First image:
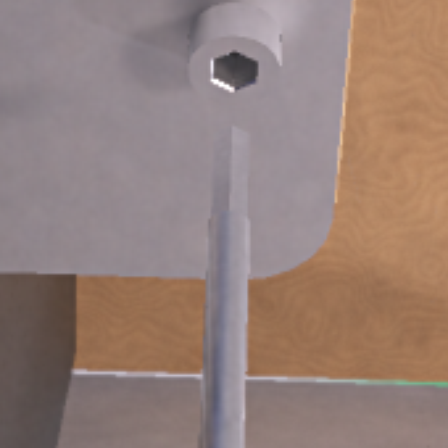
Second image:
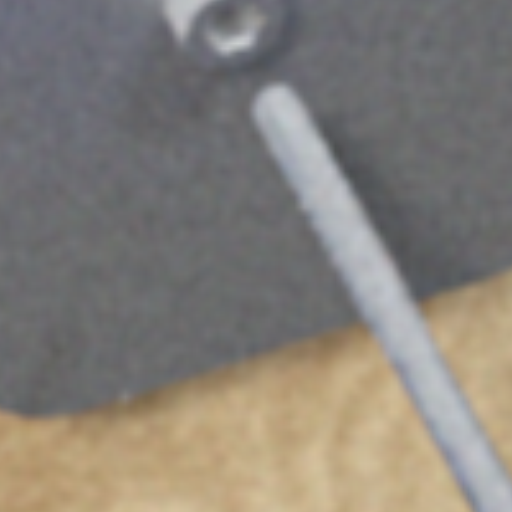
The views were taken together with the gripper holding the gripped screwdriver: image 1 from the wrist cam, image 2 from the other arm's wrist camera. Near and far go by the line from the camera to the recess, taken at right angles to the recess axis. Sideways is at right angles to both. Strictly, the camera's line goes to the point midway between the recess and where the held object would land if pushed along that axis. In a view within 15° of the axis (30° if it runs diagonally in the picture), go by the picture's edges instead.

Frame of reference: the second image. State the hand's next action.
It's lined up and straight, so slide it straight in.
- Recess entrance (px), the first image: [234, 71]
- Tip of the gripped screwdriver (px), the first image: [231, 138]
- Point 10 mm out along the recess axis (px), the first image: [231, 153]
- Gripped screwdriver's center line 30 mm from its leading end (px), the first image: [222, 412]
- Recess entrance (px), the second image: [235, 25]
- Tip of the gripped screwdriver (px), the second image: [272, 101]
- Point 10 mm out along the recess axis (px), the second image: [283, 112]
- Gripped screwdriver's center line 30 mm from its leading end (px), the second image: [432, 388]
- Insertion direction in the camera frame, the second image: [-0.35, -0.67, 0.66]
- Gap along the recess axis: 8.6 mm
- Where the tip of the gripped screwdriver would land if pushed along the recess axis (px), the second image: [231, 27]
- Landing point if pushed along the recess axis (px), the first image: [234, 68]
